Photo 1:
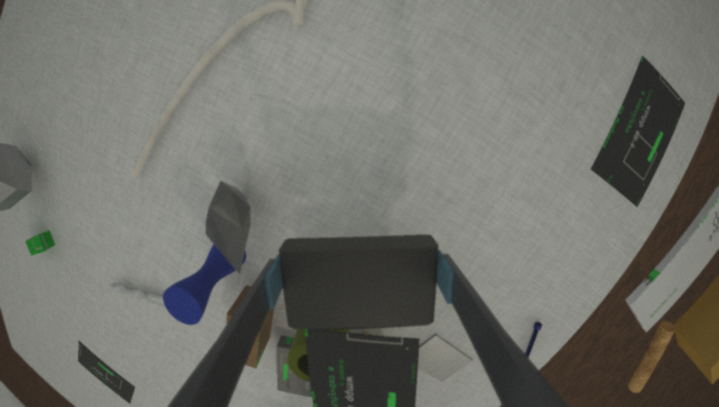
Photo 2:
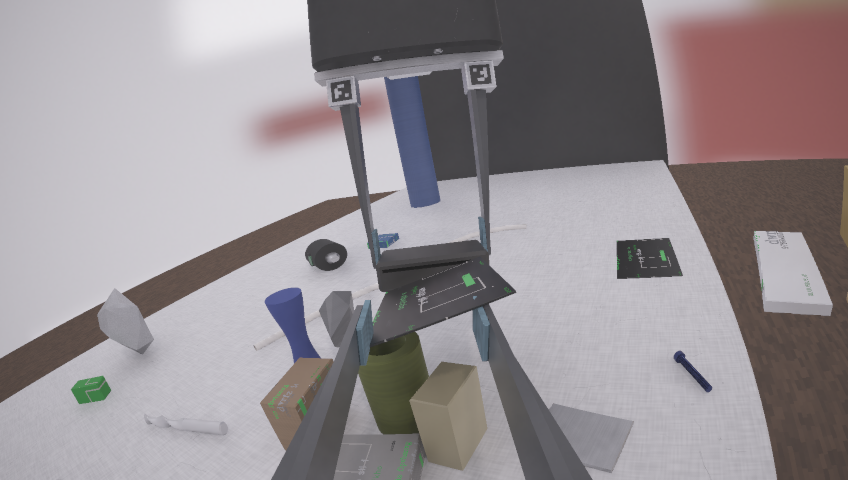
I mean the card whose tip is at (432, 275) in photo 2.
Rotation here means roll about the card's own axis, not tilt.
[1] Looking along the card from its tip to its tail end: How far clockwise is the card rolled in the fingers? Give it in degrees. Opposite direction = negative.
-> 19
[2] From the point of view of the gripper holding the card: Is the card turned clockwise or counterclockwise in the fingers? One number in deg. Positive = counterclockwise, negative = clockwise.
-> 19
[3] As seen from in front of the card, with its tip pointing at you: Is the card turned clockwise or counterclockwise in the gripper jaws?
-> Clockwise
